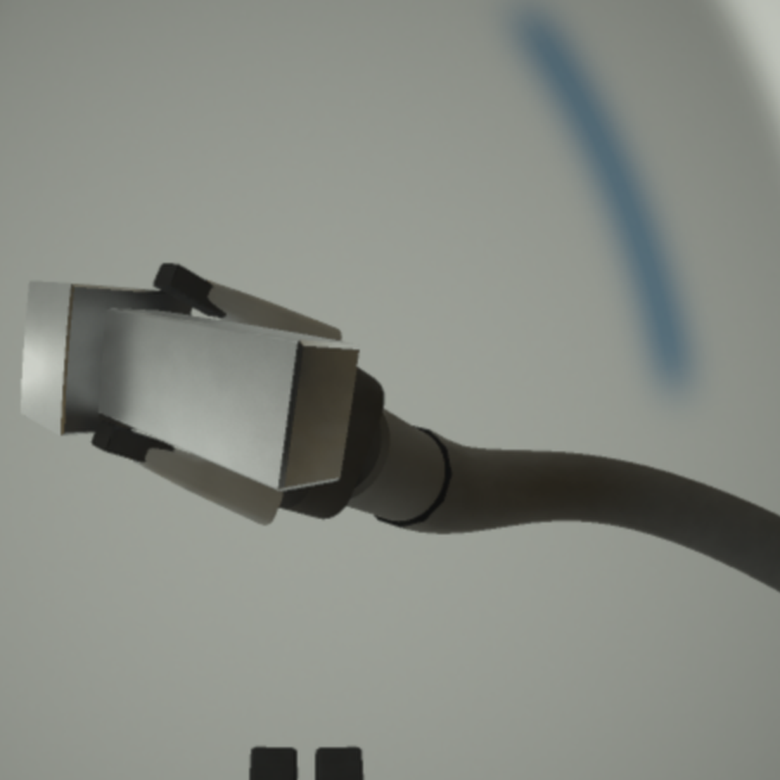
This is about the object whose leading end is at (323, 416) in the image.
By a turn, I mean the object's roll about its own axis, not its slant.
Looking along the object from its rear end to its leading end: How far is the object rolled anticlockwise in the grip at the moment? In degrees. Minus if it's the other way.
-19
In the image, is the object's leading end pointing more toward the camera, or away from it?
Toward
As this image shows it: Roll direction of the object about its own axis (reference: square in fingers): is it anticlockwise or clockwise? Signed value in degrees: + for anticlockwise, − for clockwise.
19
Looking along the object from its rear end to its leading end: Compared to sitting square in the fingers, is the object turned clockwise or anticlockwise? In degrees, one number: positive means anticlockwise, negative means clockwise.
-19
